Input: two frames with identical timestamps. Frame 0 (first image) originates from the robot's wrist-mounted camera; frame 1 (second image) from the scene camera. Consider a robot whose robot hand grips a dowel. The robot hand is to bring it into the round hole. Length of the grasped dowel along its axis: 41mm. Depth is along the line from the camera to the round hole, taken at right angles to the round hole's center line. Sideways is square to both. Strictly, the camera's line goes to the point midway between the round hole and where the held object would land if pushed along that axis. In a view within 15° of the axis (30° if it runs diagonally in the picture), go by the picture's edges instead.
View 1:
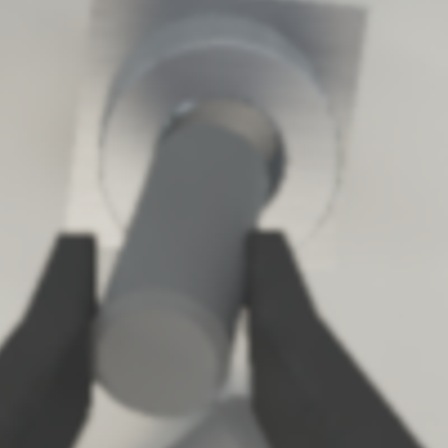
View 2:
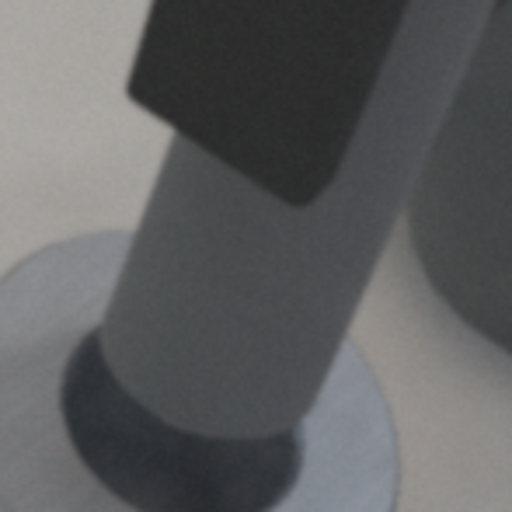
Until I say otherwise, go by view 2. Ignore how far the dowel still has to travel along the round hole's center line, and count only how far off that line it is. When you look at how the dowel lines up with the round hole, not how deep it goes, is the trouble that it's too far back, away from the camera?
Yes
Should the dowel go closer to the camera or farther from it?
Closer
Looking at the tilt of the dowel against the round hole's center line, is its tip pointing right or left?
right
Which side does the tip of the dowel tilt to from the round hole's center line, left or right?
right
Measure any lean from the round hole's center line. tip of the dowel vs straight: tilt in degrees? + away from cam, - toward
-10°
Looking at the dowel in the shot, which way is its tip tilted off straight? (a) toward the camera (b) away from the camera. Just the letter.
a
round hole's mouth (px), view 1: x=220, y=161
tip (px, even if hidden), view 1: x=209, y=174
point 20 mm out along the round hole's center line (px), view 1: x=227, y=213
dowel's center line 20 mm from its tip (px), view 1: x=186, y=256
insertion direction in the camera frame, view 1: [-0.01, -0.19, 0.98]
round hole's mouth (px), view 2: x=183, y=418
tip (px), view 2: x=203, y=372
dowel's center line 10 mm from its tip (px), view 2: x=256, y=245
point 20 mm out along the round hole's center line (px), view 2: x=309, y=221
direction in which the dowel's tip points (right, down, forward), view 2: [-0.21, 0.67, 0.71]
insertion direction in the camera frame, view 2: [-0.25, 0.50, 0.83]
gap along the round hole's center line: 3 mm
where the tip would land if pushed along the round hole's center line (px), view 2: x=187, y=398
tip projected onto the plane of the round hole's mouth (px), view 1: x=208, y=167
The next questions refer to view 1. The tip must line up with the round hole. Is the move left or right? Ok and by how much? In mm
1 mm right
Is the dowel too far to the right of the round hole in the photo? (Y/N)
N
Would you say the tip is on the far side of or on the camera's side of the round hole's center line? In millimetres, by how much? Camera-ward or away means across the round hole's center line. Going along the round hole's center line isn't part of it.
0 mm
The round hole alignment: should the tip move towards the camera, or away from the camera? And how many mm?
0 mm
